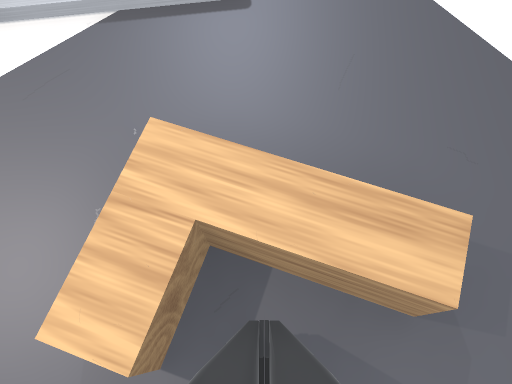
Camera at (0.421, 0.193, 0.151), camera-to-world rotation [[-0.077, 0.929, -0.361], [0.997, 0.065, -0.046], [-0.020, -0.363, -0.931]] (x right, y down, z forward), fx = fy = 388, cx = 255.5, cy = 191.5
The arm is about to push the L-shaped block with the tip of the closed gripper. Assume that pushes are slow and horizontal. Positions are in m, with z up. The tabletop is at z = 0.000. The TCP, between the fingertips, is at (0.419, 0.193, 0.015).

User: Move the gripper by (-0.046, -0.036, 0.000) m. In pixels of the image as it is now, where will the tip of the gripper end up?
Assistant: (178, 199)

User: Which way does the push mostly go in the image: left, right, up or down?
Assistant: up

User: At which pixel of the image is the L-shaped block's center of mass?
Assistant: (242, 238)

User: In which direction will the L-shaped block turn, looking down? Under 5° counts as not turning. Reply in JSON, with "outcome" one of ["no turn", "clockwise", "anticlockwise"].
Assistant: {"outcome": "clockwise"}
